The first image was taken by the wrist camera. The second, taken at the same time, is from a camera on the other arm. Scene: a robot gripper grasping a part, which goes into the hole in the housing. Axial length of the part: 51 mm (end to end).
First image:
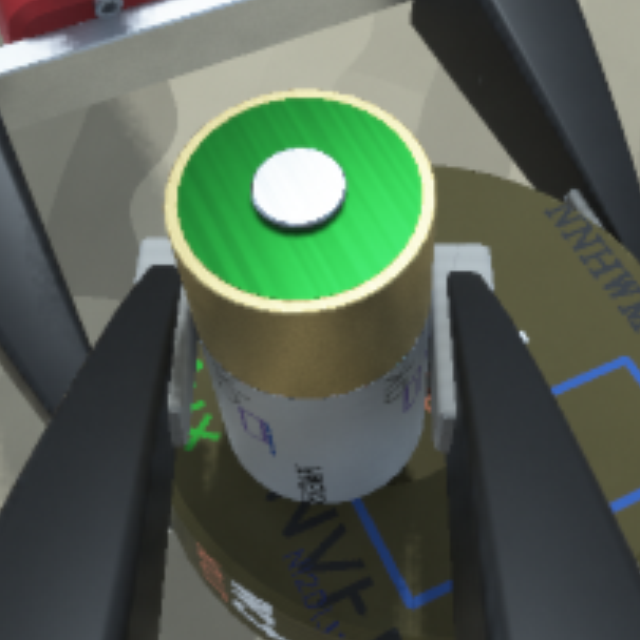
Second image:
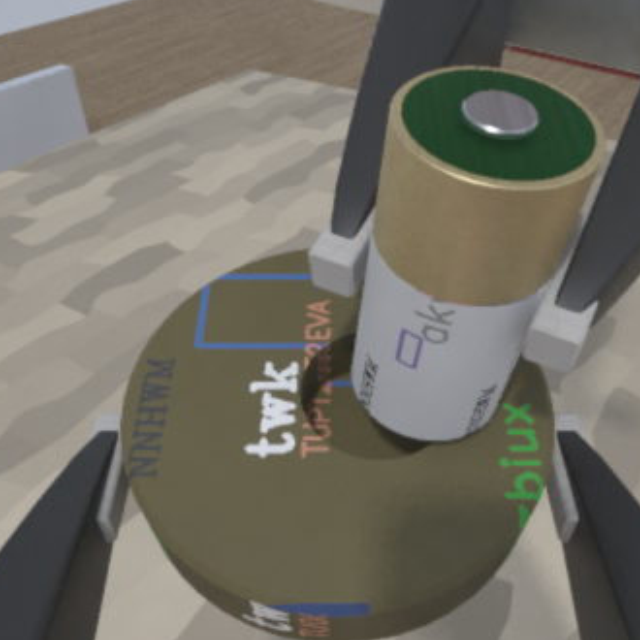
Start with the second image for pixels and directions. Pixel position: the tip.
[425, 379]
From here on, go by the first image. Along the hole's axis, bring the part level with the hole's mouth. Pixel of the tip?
[324, 418]
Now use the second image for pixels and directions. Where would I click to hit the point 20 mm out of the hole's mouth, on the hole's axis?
[383, 318]
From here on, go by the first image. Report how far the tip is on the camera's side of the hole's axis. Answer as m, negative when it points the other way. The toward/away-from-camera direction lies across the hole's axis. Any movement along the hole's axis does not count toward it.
0.0044
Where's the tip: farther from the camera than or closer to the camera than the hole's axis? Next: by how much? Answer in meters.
Closer, 0.0044 m
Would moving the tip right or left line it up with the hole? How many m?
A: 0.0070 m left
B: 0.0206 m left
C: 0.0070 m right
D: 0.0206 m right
C
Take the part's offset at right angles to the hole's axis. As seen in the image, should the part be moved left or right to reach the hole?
Right
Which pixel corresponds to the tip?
[324, 408]
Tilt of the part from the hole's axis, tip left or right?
Right
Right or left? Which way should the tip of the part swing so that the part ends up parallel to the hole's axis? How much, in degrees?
Left, 2°
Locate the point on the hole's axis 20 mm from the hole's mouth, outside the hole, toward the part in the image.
[383, 308]
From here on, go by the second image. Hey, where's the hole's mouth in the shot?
[377, 391]
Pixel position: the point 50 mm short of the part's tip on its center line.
[498, 119]
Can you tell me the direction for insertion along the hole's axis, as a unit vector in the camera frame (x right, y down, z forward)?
[0.00, 0.57, 0.82]
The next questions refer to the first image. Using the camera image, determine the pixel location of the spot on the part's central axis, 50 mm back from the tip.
[299, 192]
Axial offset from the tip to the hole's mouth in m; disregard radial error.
0.0027 m
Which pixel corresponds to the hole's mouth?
[378, 391]
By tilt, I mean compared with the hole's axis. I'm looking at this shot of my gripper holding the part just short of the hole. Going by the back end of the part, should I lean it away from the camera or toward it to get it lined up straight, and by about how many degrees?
Away from the camera, 5°
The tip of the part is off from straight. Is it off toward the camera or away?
away
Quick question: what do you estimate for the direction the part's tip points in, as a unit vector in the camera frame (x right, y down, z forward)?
[0.05, 0.56, 0.83]
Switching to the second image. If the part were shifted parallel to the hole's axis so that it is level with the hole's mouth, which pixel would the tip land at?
[424, 388]
